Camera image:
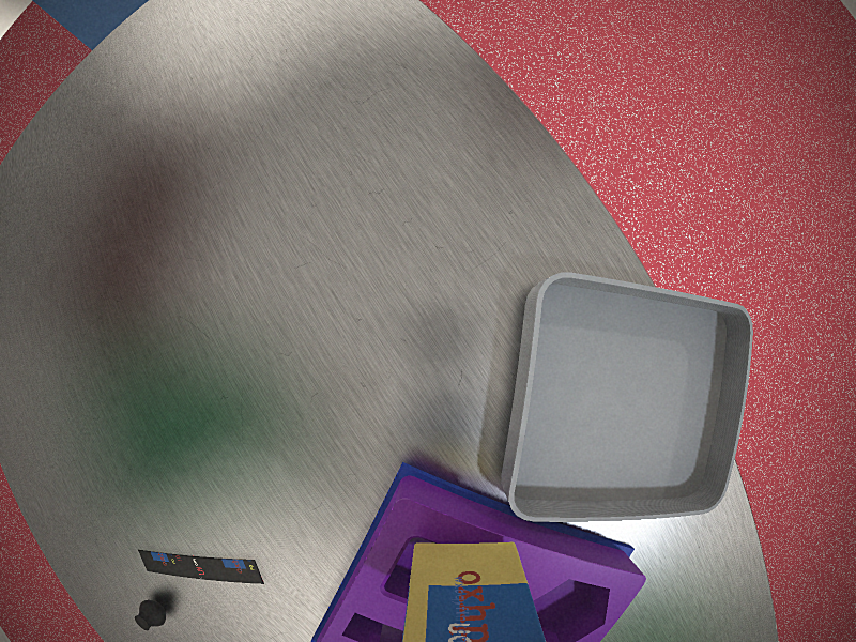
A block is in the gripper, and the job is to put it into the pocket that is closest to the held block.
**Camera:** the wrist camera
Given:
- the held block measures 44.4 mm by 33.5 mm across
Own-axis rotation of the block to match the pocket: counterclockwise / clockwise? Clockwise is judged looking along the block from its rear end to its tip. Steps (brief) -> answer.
Across its tip, its midline runs from (415, 571) to (511, 570)
Matched to the pocket, that would run from (419, 556) to (505, 584)
So it's rolled about 24° counterclockwise
Final answer: Clockwise

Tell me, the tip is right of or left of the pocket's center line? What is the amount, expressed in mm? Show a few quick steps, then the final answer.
Tip at (463, 571), pocket at (442, 583)
Gap along the axis ≈ 6.4 mm
Pushed straight in, it lands at (462, 564)
Its miss has a component of 21.0 px right
Scale that way ≈ 2.13 px/mm
Offset = 21.0 / 2.13 = 9.9 mm
Final answer: Right, 9.9 mm

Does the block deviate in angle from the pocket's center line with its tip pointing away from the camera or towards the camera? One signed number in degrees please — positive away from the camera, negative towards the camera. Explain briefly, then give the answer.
If it were straight, the block would be seen about 35° from end-on
It's seen about 38° from end-on
Its rear end leans 38 - 35 = 3° away from the camera, so its tip points towards the camera
Final answer: -3

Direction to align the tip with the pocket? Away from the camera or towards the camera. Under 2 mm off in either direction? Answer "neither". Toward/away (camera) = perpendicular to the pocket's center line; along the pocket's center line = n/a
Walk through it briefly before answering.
Tip at (463, 571), pocket at (442, 583)
Gap along the axis ≈ 6.4 mm
Pushed straight in, it lands at (462, 564)
Its miss has a component of 17.7 px towards the camera
Scale that way ≈ 1.61 px/mm
Offset = 17.7 / 1.61 = 11.0 mm
Final answer: Away

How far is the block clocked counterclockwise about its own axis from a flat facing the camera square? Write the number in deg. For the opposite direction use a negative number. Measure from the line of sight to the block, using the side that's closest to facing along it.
-6
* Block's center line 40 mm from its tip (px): (468, 632)
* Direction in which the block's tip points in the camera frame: [0.03, -0.01, 1.00]
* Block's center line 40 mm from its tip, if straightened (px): (469, 628)
